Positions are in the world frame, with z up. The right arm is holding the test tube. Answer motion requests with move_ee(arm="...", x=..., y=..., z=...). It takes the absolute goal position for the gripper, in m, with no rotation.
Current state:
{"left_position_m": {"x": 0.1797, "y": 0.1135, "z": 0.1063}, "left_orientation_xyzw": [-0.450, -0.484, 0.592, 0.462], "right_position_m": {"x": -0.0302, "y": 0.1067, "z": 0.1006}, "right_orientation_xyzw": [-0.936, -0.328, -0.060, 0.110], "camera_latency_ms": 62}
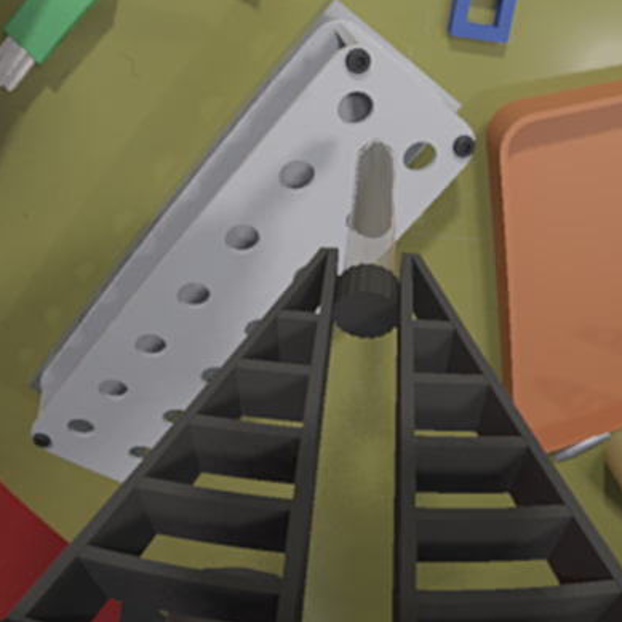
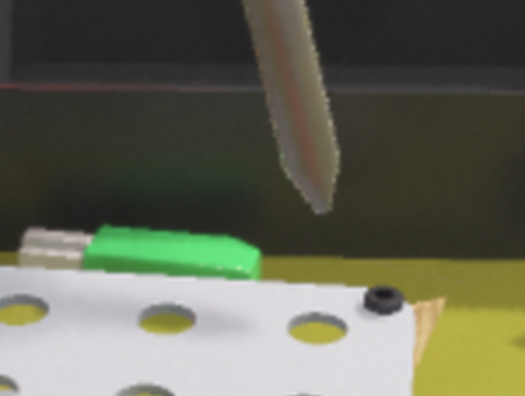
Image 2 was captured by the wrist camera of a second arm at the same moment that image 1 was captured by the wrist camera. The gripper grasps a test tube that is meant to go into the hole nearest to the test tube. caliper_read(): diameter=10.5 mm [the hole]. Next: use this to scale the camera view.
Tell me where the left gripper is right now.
{"x": 0.1797, "y": 0.1135, "z": 0.1063}
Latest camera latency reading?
62 ms
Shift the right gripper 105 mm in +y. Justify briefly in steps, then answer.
Now at {"x": -0.0302, "y": 0.1067, "z": 0.1006}
Move by {"x": 0.0000, "y": 0.1050, "z": 0.0000}
x: -0.0302 + 0.0000 = -0.0302
y: 0.1067 + 0.1050 = 0.2117
z: 0.1006 + 0.0000 = 0.1006
Final answer: move_ee(arm="right", x=-0.0302, y=0.2117, z=0.1006)
